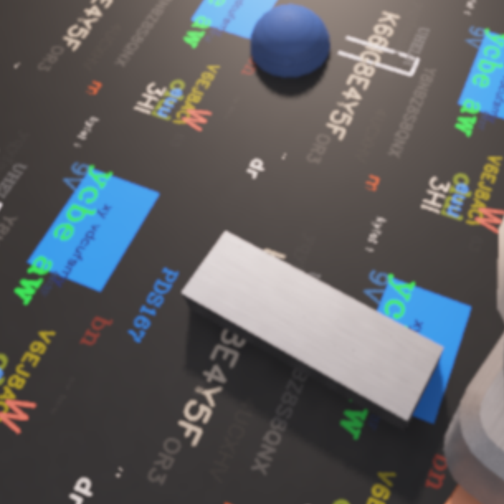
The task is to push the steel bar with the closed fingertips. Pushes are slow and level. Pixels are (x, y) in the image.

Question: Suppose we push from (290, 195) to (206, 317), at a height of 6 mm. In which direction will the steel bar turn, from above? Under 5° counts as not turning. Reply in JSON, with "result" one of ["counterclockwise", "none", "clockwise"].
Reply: {"result": "counterclockwise"}
